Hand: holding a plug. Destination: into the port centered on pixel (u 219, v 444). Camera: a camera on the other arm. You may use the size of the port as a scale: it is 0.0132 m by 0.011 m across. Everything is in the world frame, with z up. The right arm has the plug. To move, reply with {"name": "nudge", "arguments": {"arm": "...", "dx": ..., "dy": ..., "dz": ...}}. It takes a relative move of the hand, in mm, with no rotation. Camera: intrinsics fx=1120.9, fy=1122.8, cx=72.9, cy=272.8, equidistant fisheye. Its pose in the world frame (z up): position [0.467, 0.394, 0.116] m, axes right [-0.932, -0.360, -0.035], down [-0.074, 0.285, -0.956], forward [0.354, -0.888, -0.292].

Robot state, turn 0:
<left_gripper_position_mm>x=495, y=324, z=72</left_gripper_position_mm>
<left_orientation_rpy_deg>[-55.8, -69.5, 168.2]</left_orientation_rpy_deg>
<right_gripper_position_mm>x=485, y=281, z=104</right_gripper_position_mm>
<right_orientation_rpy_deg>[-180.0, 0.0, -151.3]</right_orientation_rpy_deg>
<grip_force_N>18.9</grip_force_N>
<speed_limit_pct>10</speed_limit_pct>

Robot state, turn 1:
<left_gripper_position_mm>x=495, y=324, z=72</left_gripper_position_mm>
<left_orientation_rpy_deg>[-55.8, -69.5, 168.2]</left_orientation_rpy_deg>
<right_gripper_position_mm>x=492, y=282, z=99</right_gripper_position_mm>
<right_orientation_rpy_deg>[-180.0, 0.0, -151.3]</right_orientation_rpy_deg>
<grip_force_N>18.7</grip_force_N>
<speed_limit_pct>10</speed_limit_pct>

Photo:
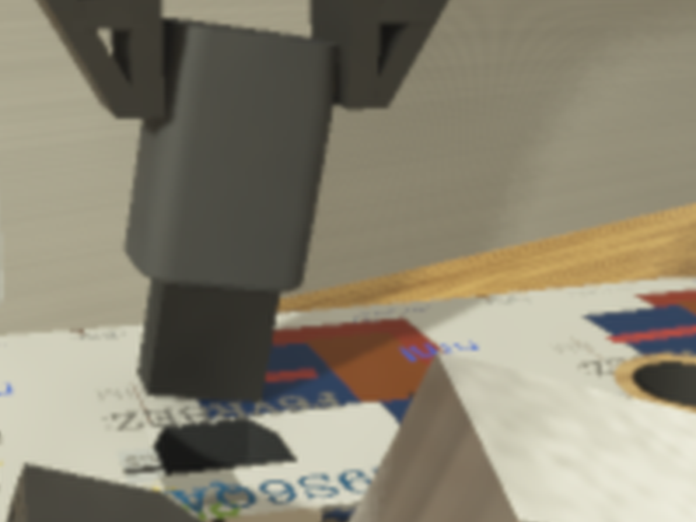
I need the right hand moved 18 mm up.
{"name": "nudge", "arguments": {"arm": "right", "dx": 0, "dy": 0, "dz": 18}}
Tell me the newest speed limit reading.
10%
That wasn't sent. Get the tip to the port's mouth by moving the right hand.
{"name": "nudge", "arguments": {"arm": "right", "dx": -6, "dy": 12, "dz": -1}}
